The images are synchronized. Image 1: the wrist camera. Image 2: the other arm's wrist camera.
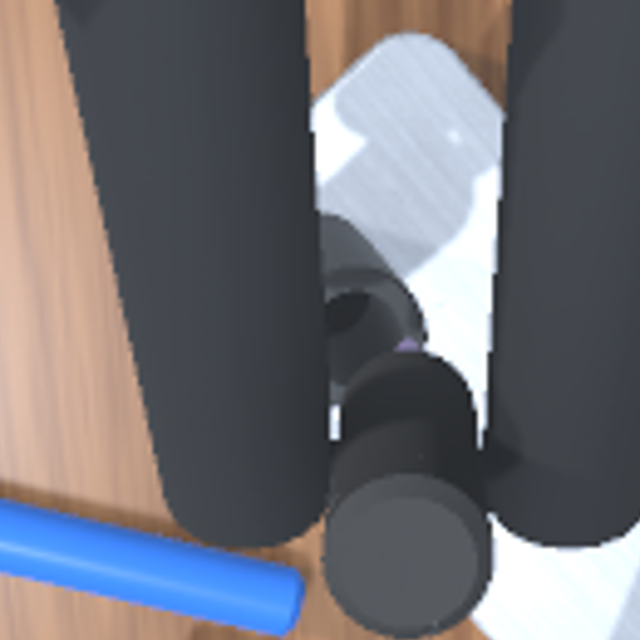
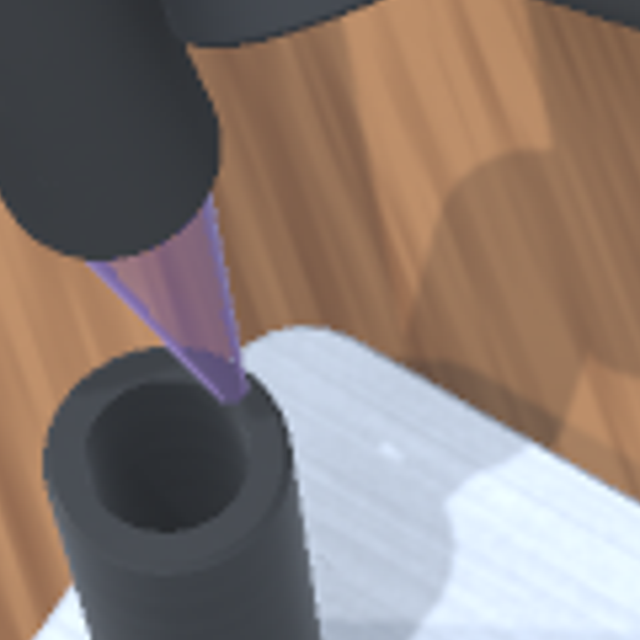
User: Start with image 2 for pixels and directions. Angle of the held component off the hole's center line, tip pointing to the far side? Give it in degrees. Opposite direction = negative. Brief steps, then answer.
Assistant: If it were straight, the held component would be seen about 27° from end-on
It's seen about 27° from end-on
Its rear end leans 27 - 27 = 0°
Answer: 0
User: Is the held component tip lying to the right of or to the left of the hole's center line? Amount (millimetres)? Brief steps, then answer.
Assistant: Tip at (231, 388), hole at (167, 455)
Gap along the axis ≈ 4.7 mm
Pushed straight in, it lands at (239, 433)
Its miss has a component of 76.0 px right
Scale that way ≈ 21.16 px/mm
Offset = 76.0 / 21.16 = 3.6 mm
Answer: Right, 3.6 mm
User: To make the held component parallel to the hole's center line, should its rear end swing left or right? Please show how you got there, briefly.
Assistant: Tip at (231, 388)
30 mm back along its center line: (66, 72)
If it were straight, that would be at (168, 38)
The difference has a component of 107.2 px left
At about 25.77 px/mm, that's 107.2 / 25.77 = 4.2 mm
Its rear end leans asin(4.2 / 30) = 8° that way, so its tip points right
Answer: Right
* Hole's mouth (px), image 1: (355, 340)
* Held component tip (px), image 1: (408, 348)
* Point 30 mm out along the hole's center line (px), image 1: (407, 424)
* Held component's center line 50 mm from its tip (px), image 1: (408, 525)
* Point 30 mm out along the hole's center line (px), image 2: (93, 126)
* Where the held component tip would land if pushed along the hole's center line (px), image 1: (400, 337)
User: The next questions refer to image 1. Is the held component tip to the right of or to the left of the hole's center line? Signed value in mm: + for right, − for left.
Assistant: 3.6
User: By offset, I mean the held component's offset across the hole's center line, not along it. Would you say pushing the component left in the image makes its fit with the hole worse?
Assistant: No
